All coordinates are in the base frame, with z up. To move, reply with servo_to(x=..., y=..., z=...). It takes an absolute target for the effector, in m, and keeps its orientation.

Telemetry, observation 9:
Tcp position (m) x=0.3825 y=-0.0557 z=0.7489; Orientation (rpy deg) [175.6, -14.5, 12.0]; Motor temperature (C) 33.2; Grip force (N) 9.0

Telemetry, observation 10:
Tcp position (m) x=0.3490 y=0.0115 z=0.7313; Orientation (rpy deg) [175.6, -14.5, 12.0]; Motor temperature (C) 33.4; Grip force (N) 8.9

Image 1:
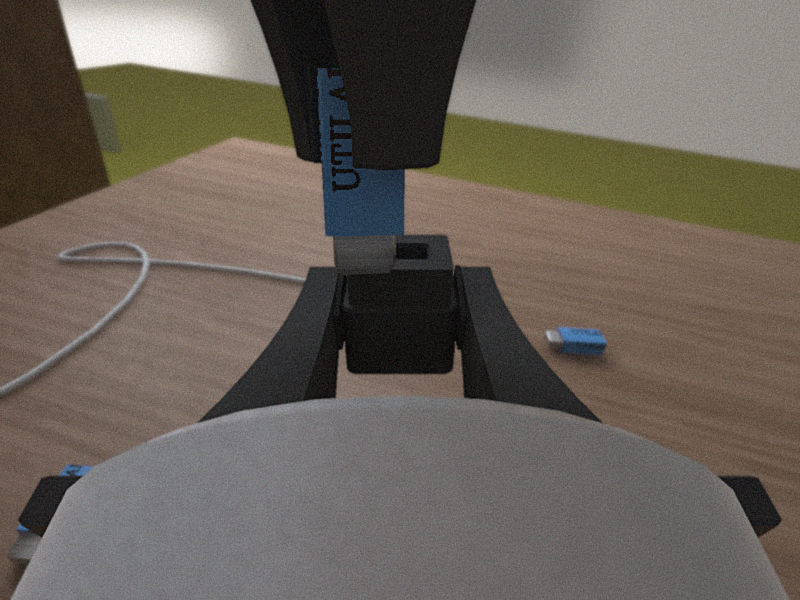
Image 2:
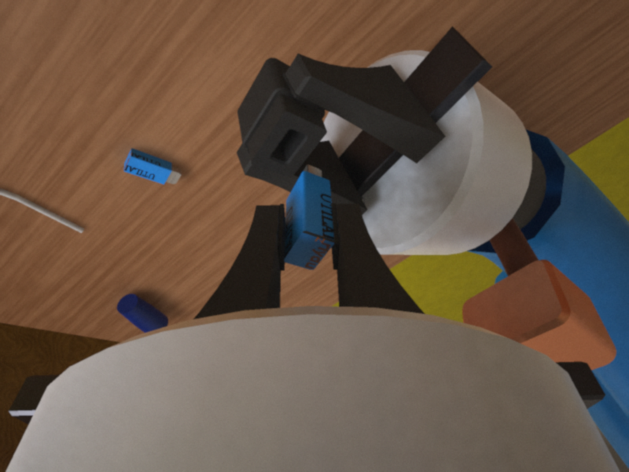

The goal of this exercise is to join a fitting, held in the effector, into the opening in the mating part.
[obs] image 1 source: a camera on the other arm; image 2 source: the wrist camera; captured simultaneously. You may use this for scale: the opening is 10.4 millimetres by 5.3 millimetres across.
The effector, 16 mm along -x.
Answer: servo_to(x=0.3330, y=0.0115, z=0.7313)

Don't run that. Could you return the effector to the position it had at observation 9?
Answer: servo_to(x=0.3825, y=-0.0557, z=0.7489)
